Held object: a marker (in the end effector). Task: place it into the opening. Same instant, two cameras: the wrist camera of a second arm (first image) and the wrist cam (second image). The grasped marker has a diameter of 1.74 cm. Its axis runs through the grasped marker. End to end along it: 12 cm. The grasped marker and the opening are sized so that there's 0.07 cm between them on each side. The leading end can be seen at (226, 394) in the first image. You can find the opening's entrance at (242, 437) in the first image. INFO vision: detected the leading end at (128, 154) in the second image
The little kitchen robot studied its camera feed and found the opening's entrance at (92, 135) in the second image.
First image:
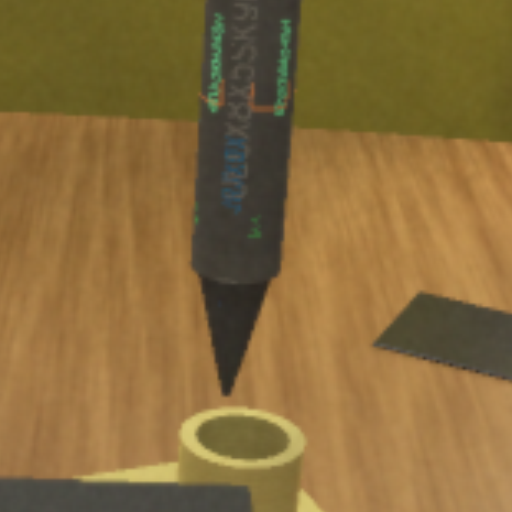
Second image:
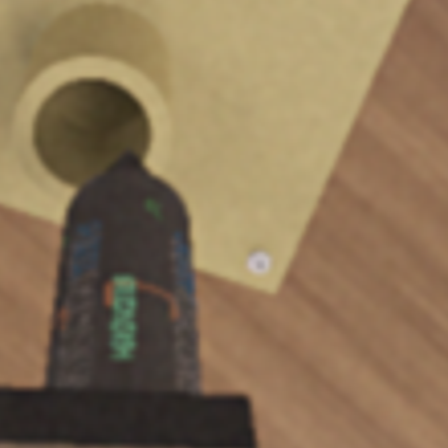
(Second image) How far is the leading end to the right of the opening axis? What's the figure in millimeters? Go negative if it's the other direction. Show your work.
Leading end at (128, 154), opening at (92, 135)
Gap along the axis ≈ 6.9 mm
Pushed straight in, it lands at (130, 138)
Its miss has a component of 38.2 px right
Scale that way ≈ 6.42 px/mm
Offset = 38.2 / 6.42 = 6.0 mm
=> 6.0

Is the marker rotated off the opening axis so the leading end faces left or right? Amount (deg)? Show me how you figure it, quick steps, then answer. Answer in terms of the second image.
Leading end at (128, 154)
50 mm back along its center line: (125, 306)
If it were straight, that would be at (116, 303)
The difference has a component of 8.4 px right
At about 8.26 px/mm, that's 8.4 / 8.26 = 1.0 mm
Its rear end leans asin(1.0 / 50) = 1° that way, so its leading end points left
=> Left, 1°
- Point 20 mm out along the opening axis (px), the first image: (251, 345)
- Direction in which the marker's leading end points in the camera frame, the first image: [-0.03, 0.90, 0.43]
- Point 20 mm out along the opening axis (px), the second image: (84, 183)
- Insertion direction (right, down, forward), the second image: [0.06, -0.49, 0.87]
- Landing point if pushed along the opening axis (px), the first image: (223, 424)

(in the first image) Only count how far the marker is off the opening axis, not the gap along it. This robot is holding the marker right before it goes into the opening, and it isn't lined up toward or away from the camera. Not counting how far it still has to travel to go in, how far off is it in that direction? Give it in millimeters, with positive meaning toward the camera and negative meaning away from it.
-4.4 mm

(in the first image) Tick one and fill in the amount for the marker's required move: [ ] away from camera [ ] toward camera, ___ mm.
Toward camera, 4.4 mm
